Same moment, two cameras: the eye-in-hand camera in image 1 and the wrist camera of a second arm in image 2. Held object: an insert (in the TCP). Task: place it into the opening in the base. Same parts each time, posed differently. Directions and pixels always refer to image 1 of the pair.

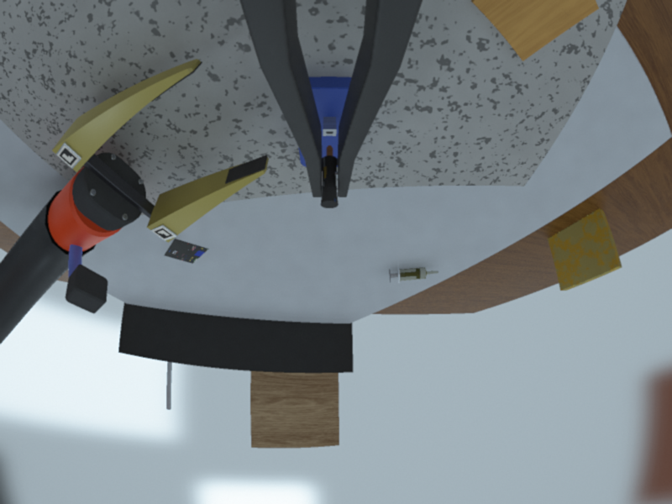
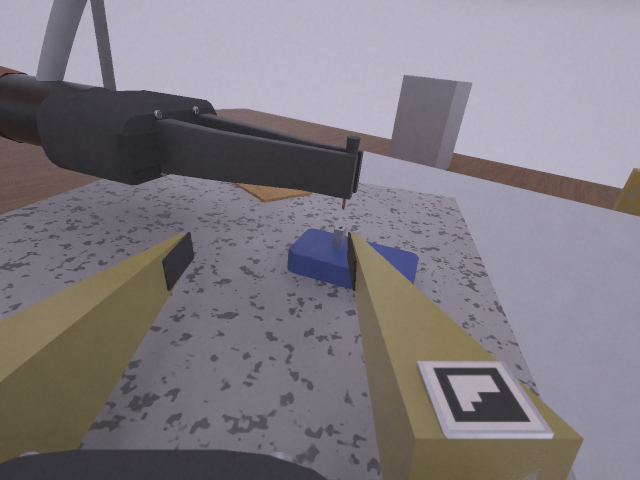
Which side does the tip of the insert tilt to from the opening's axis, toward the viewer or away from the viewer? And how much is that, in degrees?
0°
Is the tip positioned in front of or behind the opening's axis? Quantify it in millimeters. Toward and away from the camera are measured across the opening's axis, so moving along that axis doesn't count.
0.0 mm
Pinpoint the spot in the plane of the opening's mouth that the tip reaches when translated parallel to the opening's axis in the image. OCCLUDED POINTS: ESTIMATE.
(329, 132)

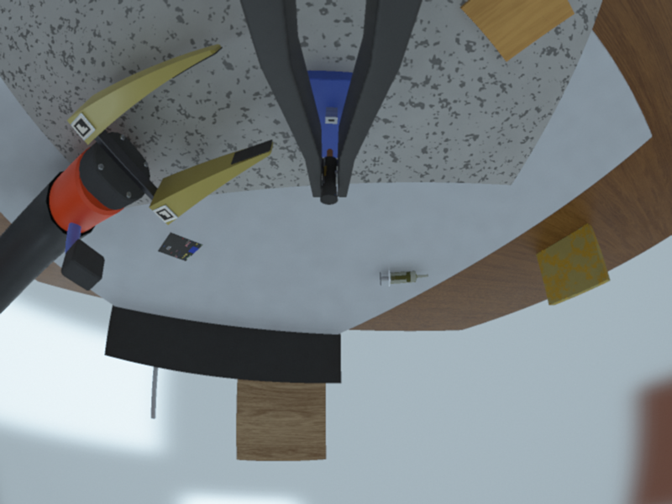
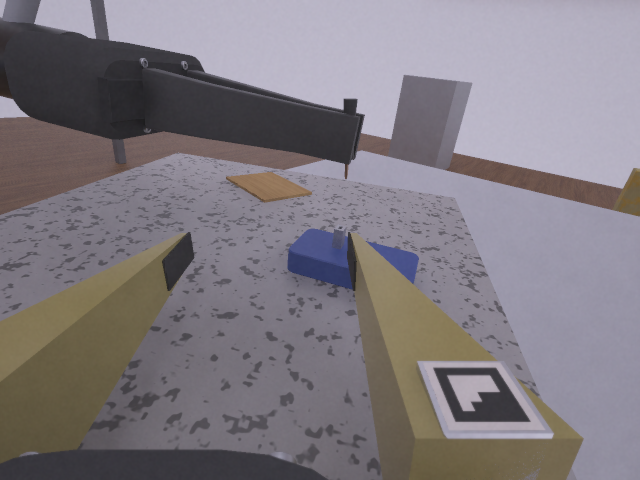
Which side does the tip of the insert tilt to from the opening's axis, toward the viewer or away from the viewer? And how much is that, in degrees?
5° away
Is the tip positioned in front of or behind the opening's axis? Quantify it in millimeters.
0.8 mm in front
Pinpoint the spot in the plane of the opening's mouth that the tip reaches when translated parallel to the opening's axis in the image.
(330, 119)

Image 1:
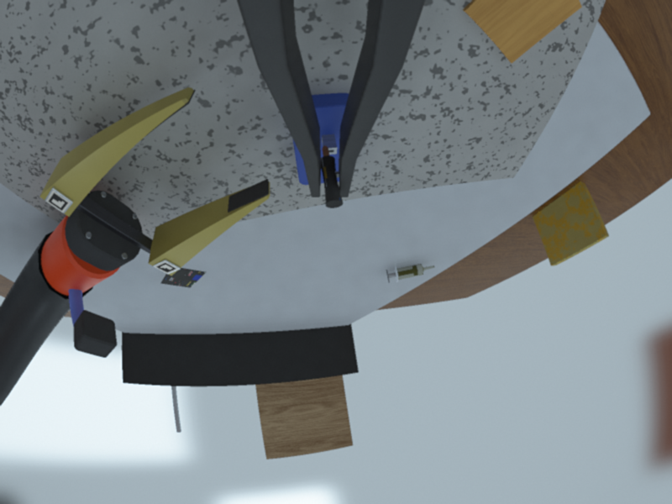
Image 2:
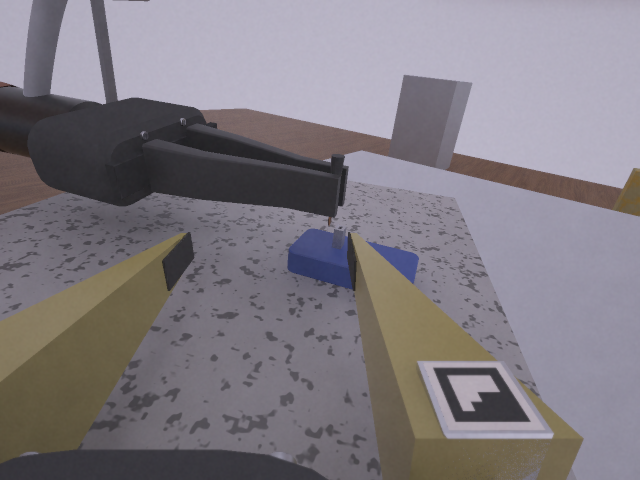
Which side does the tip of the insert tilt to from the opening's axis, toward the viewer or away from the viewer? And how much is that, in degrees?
0°
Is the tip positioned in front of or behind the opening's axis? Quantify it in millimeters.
6.5 mm in front
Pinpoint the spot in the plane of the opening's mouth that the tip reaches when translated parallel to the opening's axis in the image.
(324, 144)

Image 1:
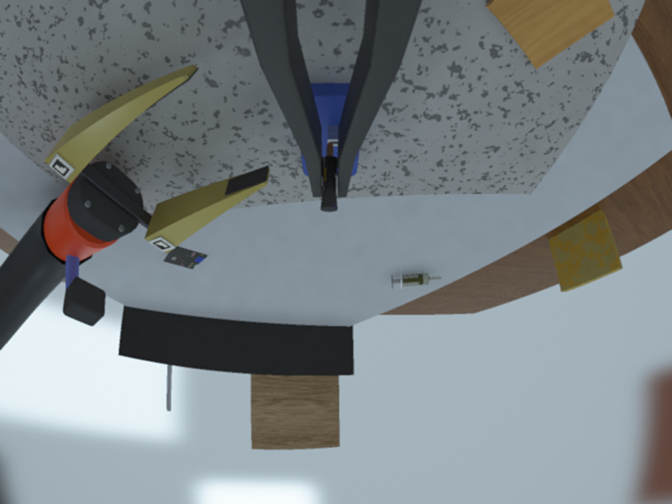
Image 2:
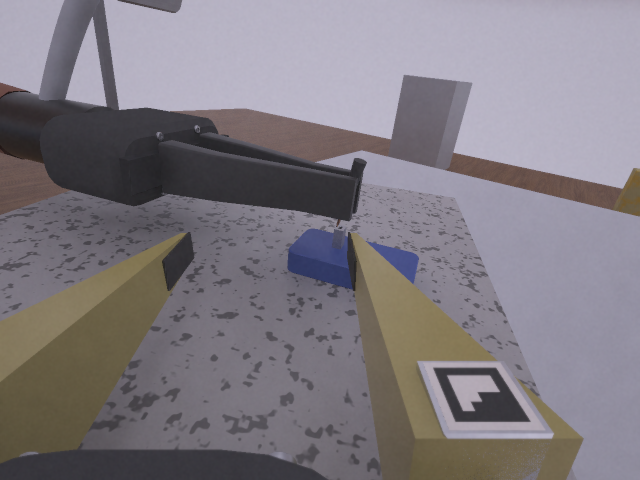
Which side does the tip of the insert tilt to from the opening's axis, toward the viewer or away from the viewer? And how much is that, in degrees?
11° toward
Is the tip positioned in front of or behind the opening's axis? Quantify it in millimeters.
1.6 mm in front
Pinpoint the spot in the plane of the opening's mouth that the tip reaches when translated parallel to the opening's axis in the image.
(330, 140)

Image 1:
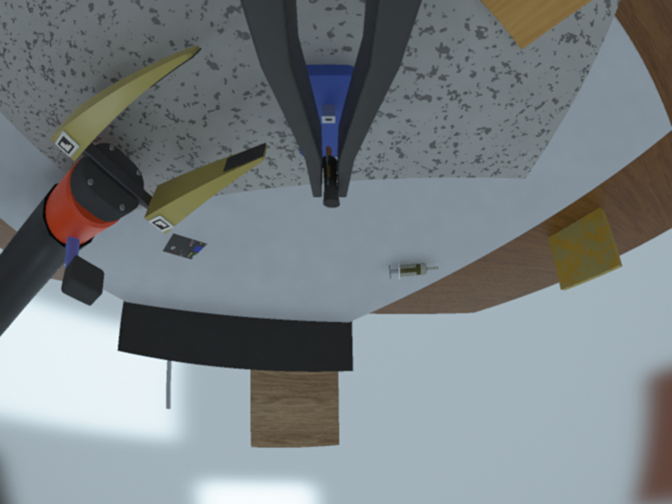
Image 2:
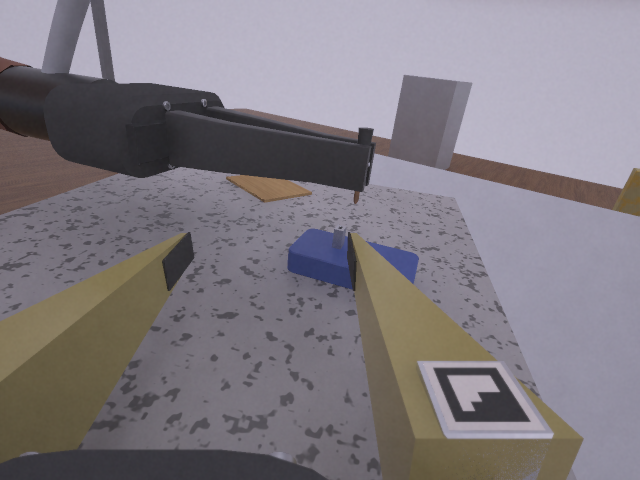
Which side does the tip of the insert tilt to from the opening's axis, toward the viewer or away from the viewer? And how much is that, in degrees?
1° away
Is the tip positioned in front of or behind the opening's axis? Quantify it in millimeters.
6.5 mm behind
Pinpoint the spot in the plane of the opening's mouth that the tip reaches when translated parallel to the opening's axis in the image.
(328, 127)
